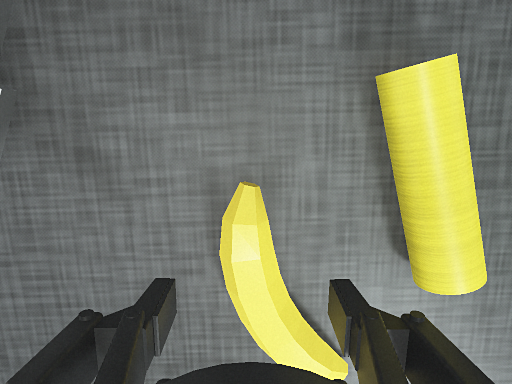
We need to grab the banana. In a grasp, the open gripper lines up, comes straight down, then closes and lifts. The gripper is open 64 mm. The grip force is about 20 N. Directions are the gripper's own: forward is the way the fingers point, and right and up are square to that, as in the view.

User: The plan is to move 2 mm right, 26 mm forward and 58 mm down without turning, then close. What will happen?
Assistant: A finger hits the banana on the way in.

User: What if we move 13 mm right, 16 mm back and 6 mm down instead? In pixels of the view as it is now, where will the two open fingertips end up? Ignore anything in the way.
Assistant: (201, 332) and (370, 333)

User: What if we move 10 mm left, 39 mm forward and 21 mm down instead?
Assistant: (175, 294) and (293, 295)

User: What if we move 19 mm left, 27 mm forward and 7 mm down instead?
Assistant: (150, 280) and (278, 280)

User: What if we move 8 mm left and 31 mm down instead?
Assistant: (160, 359) and (305, 360)

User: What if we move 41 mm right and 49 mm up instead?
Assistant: (275, 180) and (438, 182)

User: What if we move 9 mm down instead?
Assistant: (177, 314) and (327, 314)
